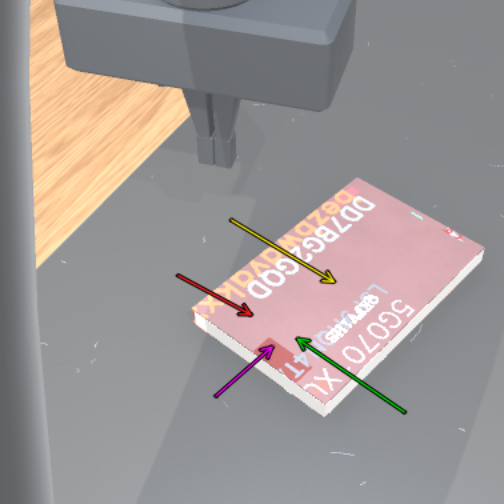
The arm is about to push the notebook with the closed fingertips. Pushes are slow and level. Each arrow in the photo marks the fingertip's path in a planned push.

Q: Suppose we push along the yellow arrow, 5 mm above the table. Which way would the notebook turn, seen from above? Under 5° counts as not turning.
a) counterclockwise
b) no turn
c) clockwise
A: b
